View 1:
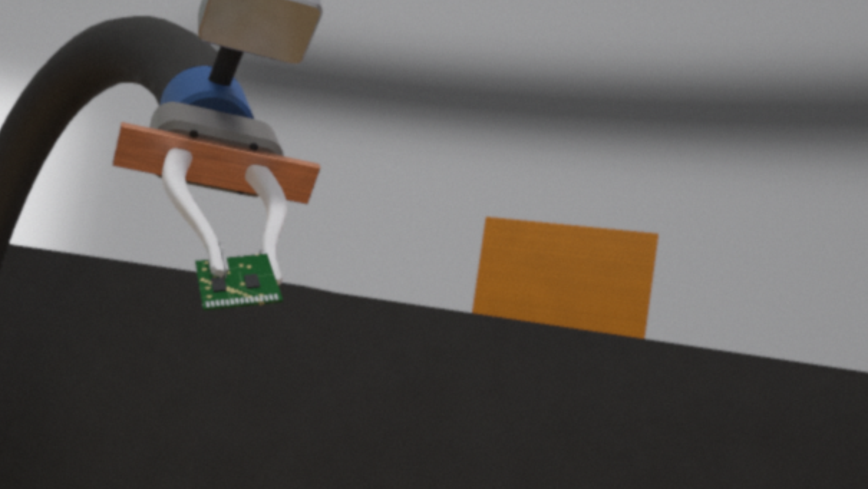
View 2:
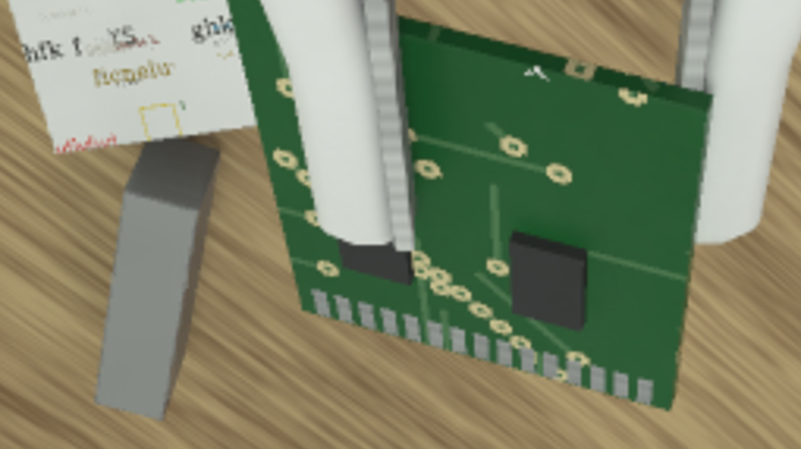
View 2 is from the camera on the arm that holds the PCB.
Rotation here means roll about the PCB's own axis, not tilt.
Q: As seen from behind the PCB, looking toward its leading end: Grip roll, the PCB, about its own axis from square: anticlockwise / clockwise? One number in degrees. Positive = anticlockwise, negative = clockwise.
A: -18
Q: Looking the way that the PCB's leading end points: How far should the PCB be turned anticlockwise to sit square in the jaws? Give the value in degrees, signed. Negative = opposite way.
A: 18
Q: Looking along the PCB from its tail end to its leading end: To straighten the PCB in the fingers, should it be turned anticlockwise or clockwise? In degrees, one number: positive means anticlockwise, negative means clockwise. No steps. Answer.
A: 18
